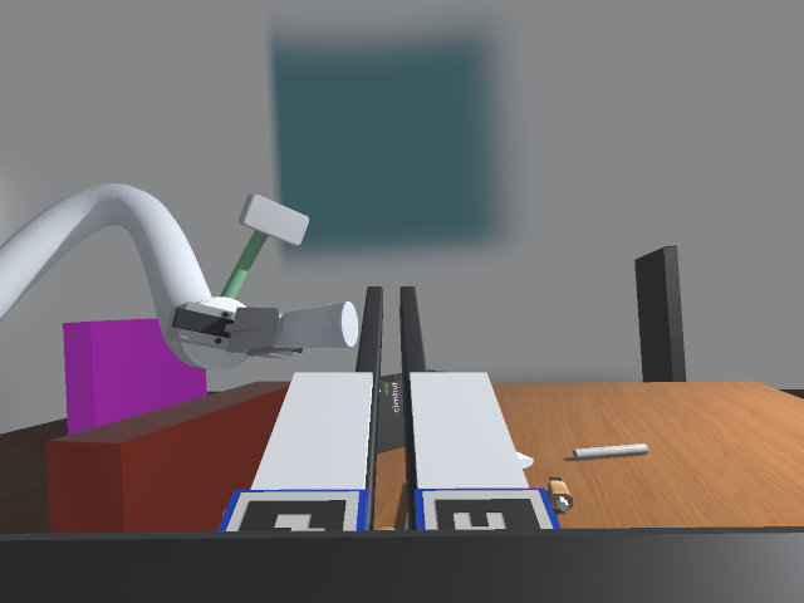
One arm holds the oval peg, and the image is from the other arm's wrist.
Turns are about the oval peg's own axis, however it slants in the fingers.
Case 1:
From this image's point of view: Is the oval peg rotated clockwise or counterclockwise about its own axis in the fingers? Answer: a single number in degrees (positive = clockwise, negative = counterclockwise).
-16.6
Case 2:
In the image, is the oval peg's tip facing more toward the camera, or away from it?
toward
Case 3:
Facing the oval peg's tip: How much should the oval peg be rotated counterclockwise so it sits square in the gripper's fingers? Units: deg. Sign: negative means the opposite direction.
-16.6
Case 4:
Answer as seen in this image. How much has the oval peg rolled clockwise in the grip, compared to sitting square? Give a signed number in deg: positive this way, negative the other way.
-16.6
